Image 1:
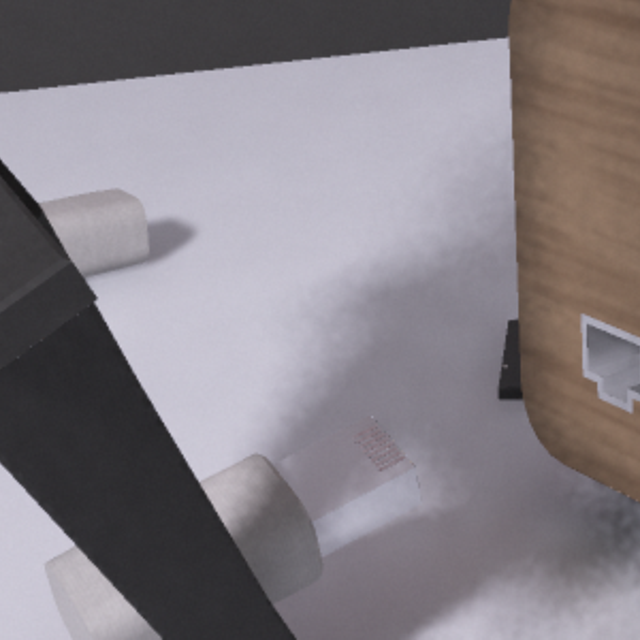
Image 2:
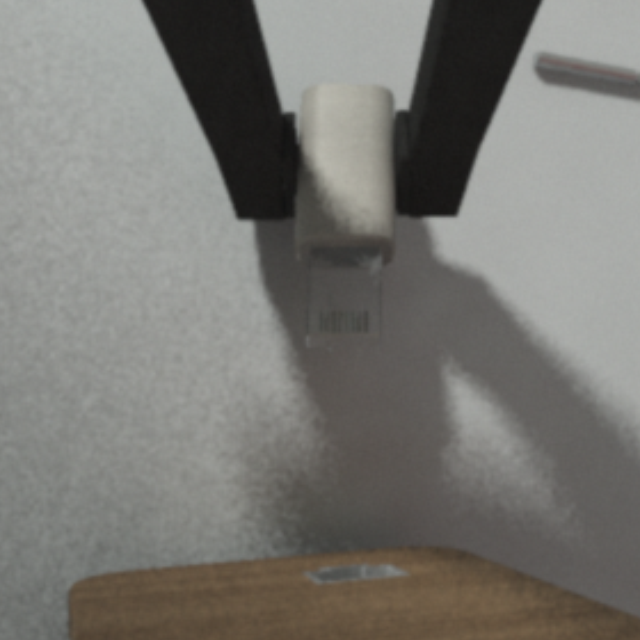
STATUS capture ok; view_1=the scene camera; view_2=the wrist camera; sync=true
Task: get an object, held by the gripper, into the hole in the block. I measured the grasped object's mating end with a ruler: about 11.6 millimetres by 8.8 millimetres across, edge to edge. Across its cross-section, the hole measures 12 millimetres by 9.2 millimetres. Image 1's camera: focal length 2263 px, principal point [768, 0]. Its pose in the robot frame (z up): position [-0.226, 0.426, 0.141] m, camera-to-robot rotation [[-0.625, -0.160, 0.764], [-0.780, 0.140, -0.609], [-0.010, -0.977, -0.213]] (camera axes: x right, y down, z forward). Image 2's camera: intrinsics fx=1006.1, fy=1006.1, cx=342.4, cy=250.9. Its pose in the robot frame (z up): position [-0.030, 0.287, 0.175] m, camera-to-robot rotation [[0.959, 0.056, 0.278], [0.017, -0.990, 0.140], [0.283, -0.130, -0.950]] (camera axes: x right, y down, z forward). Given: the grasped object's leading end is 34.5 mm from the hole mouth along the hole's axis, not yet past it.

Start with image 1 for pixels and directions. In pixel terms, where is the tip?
[397, 458]

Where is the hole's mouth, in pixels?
[614, 358]

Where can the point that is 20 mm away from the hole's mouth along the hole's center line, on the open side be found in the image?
[493, 397]

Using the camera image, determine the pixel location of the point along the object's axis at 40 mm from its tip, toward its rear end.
[102, 613]

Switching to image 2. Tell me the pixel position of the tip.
[343, 341]

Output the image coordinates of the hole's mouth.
[355, 573]

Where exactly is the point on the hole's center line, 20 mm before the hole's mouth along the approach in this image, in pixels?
[350, 437]

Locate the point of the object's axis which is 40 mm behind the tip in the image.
[347, 120]

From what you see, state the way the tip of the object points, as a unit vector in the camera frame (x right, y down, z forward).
[-0.02, 0.92, -0.39]

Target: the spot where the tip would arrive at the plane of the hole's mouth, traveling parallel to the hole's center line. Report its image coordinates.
[351, 568]

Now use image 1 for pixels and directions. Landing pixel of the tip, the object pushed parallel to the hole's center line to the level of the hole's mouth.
[611, 387]

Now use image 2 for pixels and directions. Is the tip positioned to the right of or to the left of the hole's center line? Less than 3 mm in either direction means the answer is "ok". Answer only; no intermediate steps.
ok

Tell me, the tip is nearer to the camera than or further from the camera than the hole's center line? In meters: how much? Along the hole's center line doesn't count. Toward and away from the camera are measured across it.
further, 0.0045 m

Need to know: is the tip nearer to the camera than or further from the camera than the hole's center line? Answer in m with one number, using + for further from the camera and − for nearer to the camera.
0.0045

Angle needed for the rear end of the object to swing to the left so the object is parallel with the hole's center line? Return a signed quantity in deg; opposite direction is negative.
2.9

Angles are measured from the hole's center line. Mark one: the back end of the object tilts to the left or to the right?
right

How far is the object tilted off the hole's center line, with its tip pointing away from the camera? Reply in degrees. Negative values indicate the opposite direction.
-15.8

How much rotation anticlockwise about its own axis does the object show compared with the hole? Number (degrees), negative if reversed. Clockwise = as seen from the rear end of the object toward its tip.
-16.9

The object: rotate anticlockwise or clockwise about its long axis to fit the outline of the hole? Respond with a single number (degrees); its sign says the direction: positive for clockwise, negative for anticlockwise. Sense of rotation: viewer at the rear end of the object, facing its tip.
-16.9
